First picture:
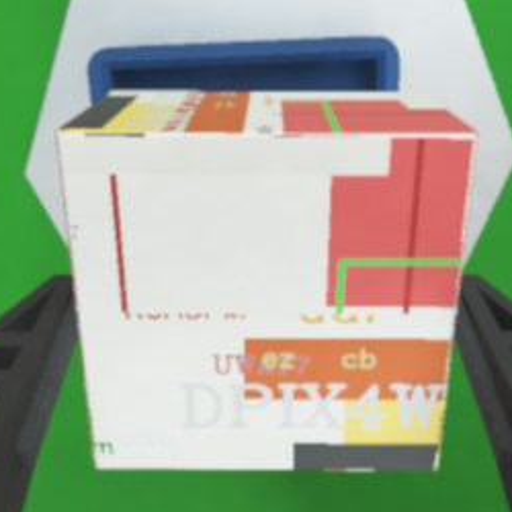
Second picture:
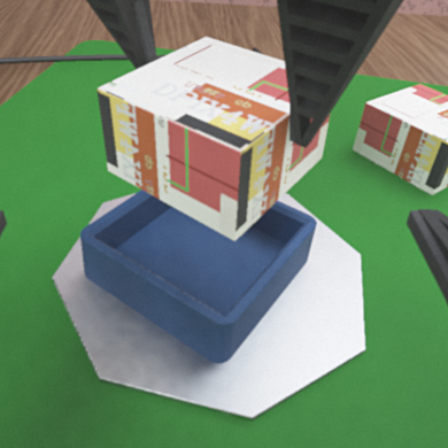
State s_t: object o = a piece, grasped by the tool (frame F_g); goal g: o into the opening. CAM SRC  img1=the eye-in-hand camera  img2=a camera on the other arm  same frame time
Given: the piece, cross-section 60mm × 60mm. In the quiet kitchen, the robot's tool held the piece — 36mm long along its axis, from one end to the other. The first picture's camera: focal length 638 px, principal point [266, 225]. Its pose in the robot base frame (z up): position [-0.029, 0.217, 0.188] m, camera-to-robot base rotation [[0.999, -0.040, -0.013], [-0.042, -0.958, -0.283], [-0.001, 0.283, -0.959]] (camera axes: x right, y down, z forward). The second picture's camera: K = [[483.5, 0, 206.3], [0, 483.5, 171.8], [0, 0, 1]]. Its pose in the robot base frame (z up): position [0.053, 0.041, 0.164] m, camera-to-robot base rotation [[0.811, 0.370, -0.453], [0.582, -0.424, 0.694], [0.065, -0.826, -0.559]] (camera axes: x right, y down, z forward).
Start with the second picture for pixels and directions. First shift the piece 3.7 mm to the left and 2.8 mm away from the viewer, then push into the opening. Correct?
No. Swing the piece's rear end 3° to the right and 3° away from the viewer, pivoting on its leading end. Roll it 3° anticlockwise, as seen from its rear end. Then make that move, and push it straight in.
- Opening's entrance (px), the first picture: [249, 195]
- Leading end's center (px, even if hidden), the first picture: [267, 235]
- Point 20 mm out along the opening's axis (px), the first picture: [247, 216]
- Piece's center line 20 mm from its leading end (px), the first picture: [266, 276]
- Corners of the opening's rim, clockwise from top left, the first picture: [108, 70], [378, 58], [376, 308], [135, 317]
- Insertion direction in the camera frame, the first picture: [0.00, -0.28, 0.96]
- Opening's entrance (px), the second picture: [203, 226]
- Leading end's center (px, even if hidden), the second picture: [217, 165]
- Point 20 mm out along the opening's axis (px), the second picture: [206, 189]
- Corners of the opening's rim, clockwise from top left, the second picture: [92, 232], [188, 166], [305, 220], [223, 311]
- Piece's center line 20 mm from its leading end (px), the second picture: [218, 121]
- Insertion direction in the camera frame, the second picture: [-0.07, 0.83, 0.56]
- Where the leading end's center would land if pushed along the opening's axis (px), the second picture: [211, 231]
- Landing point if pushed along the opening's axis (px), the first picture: [267, 196]
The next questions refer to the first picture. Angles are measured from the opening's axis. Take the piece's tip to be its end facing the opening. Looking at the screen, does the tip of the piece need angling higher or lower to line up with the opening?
Lower
